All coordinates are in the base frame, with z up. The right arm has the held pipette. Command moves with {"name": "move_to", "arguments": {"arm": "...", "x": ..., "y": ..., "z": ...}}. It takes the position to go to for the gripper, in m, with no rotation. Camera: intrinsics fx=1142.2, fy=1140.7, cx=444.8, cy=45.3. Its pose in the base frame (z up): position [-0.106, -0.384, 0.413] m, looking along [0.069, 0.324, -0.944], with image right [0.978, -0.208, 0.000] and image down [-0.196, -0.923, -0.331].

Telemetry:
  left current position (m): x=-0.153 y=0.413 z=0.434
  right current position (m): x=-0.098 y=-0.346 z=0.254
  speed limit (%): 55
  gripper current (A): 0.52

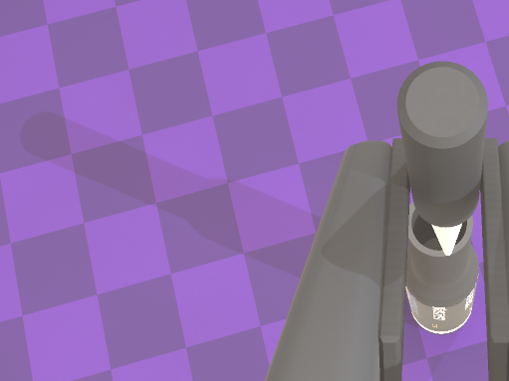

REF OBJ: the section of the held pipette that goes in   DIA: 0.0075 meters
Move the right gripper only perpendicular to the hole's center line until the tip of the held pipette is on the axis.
{"name": "move_to", "arguments": {"arm": "right", "x": -0.098, "y": -0.335, "z": 0.254}}
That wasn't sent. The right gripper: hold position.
{"name": "move_to", "arguments": {"arm": "right", "x": -0.098, "y": -0.346, "z": 0.254}}
